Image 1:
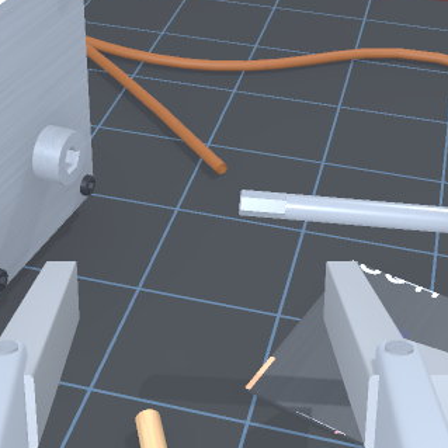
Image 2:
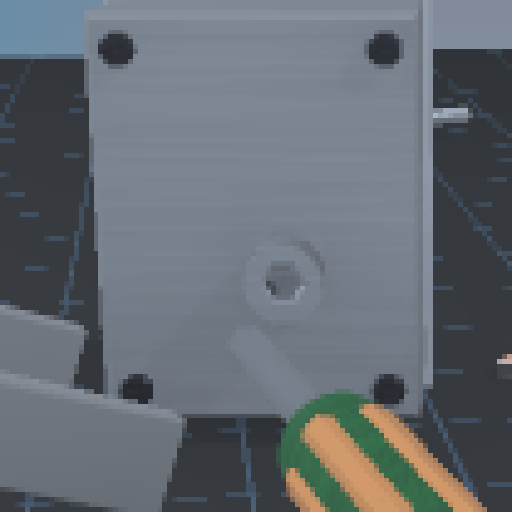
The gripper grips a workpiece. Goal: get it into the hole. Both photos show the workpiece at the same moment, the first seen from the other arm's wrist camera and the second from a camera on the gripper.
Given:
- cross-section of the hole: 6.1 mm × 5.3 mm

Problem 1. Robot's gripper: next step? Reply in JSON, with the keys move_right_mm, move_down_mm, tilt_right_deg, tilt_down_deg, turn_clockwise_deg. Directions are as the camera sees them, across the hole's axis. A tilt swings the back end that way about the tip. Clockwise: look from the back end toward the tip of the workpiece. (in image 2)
{"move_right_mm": 1.5, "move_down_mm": 1.3, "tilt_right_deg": -18, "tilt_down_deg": -1, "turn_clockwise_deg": 0}
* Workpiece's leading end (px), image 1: (239, 202)
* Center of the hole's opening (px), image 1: (72, 158)
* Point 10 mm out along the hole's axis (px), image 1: (110, 168)
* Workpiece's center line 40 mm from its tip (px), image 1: (422, 217)
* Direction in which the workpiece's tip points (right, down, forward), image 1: [-1.00, -0.09, 0.03]
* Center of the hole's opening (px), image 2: (283, 284)
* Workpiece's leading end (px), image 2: (246, 342)
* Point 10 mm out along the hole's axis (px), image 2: (277, 298)
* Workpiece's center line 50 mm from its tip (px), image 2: (337, 449)
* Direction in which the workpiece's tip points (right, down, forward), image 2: [-0.31, -0.34, 0.89]
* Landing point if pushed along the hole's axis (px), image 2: (273, 276)
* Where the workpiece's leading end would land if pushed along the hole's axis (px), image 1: (68, 157)
